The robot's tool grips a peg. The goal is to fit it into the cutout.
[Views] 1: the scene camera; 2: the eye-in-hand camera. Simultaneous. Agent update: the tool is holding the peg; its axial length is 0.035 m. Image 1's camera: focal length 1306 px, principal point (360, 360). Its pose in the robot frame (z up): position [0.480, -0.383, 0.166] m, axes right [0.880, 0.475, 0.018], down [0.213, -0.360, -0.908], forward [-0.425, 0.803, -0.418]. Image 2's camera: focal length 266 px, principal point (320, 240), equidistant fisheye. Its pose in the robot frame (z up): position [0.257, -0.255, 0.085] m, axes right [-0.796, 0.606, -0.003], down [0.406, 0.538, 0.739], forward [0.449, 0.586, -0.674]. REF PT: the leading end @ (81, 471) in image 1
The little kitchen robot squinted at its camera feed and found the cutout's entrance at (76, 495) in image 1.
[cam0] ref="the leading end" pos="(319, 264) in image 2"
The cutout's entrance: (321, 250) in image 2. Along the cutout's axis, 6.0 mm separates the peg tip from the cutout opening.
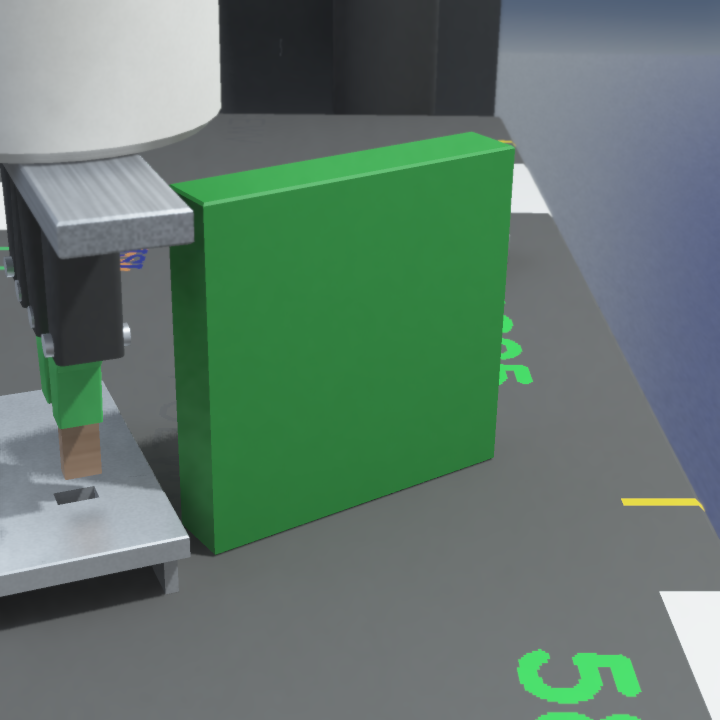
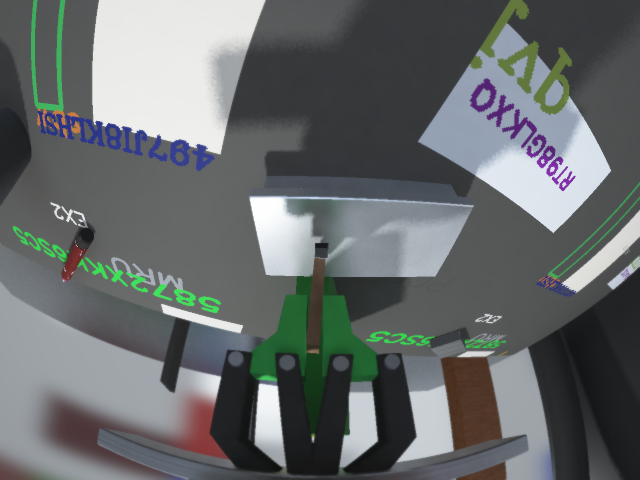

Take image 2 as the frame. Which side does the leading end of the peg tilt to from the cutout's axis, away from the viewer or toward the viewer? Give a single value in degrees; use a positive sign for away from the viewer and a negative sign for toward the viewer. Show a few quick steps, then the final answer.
Leading end at (319, 264)
30 mm back along its center line: (313, 336)
If it were straight, that would be at (319, 336)
The difference has a component of 0.2 px toward the viewer
At about 1.1 px/mm, that's 0.2 / 1.1 = 0.2 mm
Its rear end leans asin(0.2 / 30) = 0° that way
=> 0
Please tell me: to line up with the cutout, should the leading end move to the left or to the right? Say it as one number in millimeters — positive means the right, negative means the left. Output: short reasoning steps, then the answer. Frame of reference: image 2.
Leading end at (319, 264), cutout at (321, 250)
Gap along the axis ≈ 6.0 mm
Pushed straight in, it lands at (319, 252)
Its miss has a component of 1.7 px to the left
Scale that way ≈ 2.46 px/mm
Offset = 1.7 / 2.46 = 0.7 mm
=> +0.7
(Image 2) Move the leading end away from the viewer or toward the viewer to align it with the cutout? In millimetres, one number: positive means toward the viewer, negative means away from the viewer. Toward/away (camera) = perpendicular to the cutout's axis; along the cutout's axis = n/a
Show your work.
Image 2: leading end at (319, 264), cutout at (321, 250)
Image 1: leading end at (81, 471), cutout at (76, 495)
Let g be the gap along the axis, d the offset away from image 2's camera, and s the offset to the right in image 2
s ≈ -0.7 mm
In image 2 it looks 5.6 mm out along the axis: 0.76 g + 0.65 d = 5.6
In image 1 it looks 1.6 mm across the axis (right is positive): 0.98 d - 0.18 s = 1.6
Solving: g = 6.1 mm, d = 1.5 mm
=> +1.5
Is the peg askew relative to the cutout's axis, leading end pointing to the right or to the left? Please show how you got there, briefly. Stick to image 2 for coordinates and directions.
Leading end at (319, 264)
30 mm back along its center line: (313, 336)
If it were straight, that would be at (319, 336)
The difference has a component of 5.6 px to the left
At about 3.03 px/mm, that's 5.6 / 3.03 = 1.8 mm
Its rear end leans asin(1.8 / 30) = 3° that way, so its leading end points to the right
=> Right
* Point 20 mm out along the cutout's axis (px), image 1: (69, 415)
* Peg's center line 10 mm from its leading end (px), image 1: (78, 433)
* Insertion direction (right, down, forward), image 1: [-0.02, 0.91, 0.42]
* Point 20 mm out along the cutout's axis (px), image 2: (321, 293)
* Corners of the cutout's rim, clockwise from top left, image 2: (314, 242), (328, 243), (327, 257), (314, 257)
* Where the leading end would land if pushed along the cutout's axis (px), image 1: (83, 495)
